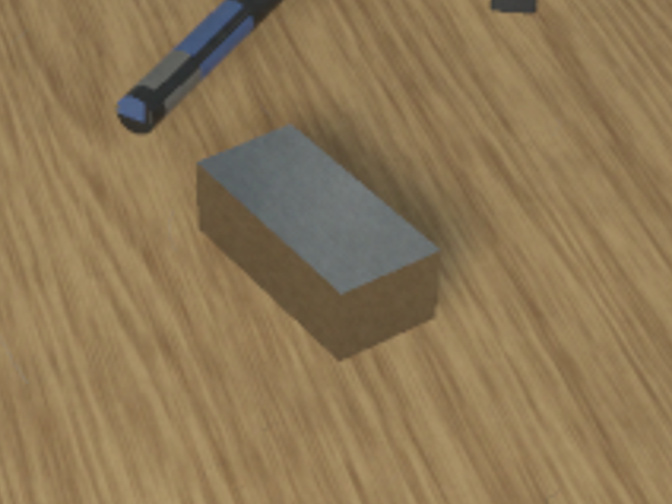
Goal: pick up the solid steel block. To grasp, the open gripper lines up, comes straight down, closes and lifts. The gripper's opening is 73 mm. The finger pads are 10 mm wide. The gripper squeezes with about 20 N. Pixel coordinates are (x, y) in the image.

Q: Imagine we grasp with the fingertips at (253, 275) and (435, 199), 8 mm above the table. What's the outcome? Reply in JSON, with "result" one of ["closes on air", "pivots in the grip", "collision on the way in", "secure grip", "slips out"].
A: {"result": "secure grip"}
